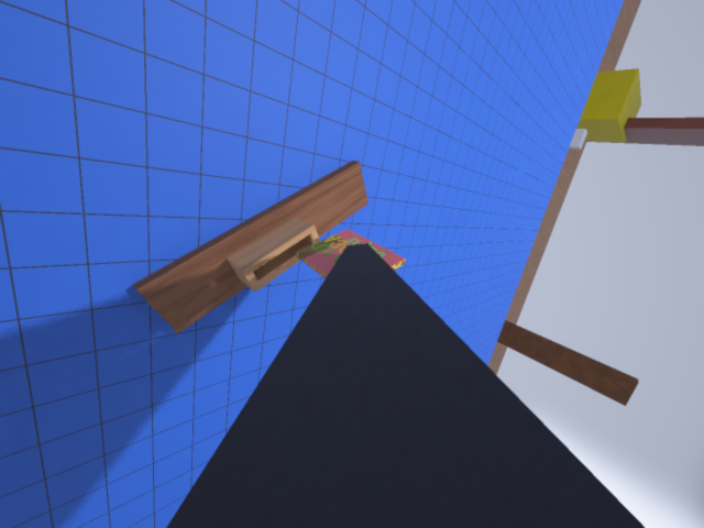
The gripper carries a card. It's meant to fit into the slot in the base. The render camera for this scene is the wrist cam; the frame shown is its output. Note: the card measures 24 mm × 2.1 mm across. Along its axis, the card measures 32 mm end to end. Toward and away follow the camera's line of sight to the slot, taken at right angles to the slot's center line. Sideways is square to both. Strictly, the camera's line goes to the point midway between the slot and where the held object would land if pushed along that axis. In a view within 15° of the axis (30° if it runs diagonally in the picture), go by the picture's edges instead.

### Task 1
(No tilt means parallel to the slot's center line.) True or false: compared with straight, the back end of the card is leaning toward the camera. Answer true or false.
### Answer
true
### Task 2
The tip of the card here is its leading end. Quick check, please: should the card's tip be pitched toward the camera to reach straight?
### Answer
Yes
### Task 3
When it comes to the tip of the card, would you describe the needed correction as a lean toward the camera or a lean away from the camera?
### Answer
Toward
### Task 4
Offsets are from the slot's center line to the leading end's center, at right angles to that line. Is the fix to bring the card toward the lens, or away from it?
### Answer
Toward the lens, 8.0 mm.
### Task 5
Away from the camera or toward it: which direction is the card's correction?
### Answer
Toward the camera.
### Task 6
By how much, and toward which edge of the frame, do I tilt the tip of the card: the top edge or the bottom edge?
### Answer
5° toward the bottom edge
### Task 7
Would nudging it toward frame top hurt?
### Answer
Yes
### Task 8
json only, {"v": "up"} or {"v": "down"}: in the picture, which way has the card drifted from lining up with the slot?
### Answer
{"v": "up"}
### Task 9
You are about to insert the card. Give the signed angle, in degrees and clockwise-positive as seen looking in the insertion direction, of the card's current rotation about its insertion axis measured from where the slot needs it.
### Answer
+9°
